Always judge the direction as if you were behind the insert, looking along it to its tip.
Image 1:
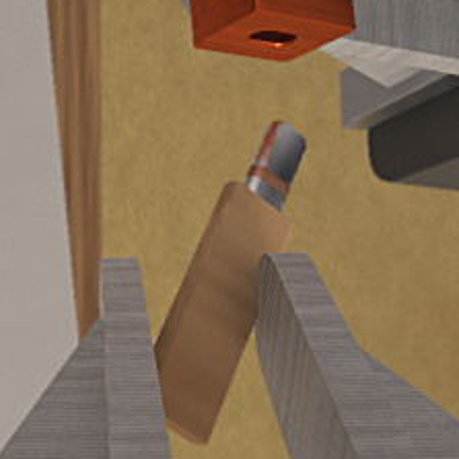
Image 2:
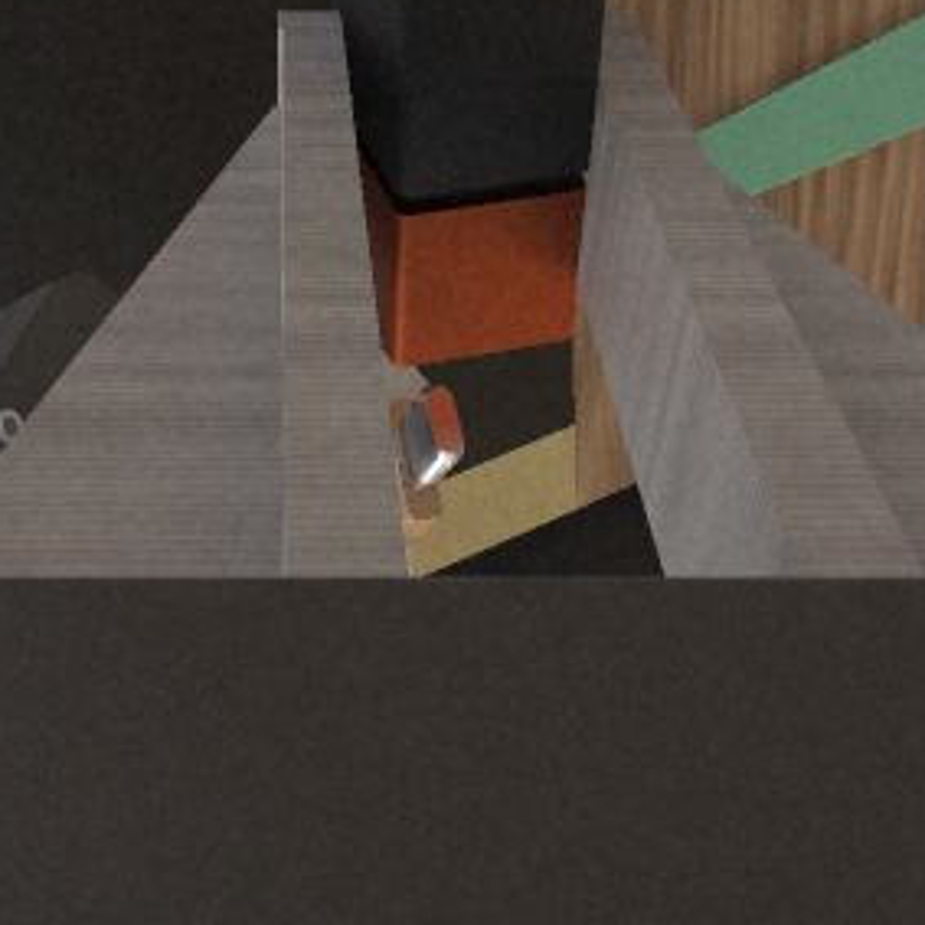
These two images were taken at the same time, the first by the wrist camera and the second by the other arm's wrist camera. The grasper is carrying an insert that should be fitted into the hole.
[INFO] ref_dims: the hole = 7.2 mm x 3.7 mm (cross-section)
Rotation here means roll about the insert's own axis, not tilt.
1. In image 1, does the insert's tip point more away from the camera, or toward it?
Away
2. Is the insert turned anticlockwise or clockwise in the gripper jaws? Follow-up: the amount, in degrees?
Clockwise, 31°
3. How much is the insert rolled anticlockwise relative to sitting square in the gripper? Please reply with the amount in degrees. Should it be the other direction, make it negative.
-31
